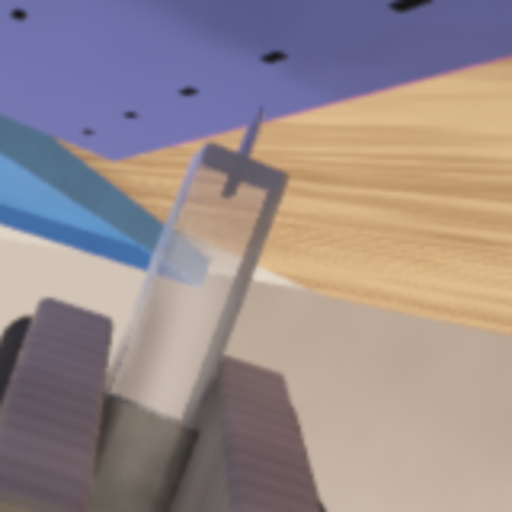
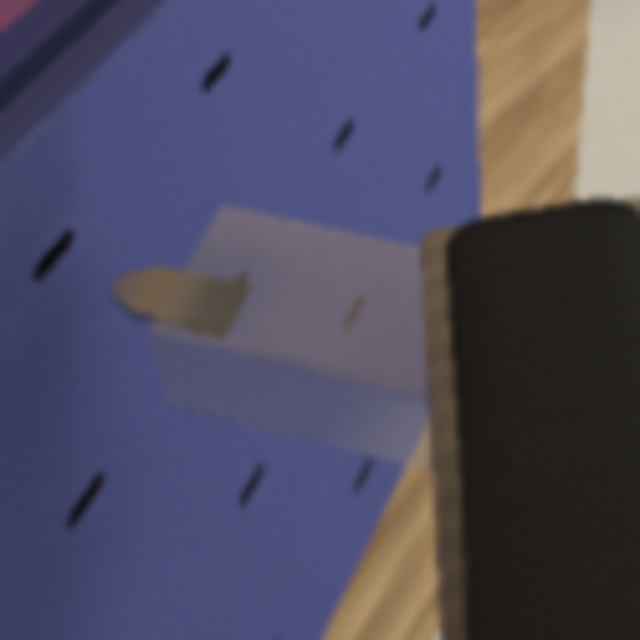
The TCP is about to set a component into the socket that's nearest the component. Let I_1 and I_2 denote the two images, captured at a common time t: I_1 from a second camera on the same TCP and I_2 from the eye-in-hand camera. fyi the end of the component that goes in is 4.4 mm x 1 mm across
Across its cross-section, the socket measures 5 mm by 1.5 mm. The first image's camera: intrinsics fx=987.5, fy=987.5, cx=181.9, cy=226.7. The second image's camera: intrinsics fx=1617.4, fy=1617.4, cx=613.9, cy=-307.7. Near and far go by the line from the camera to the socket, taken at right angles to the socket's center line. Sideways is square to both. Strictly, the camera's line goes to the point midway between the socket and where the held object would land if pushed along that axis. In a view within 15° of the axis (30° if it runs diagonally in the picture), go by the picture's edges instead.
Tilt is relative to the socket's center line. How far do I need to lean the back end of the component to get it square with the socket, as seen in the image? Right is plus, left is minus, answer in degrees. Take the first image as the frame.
2.0°
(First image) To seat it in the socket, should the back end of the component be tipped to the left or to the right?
right
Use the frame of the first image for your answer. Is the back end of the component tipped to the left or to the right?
left
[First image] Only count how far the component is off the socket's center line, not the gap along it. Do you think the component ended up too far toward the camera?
Yes
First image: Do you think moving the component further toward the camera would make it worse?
Yes
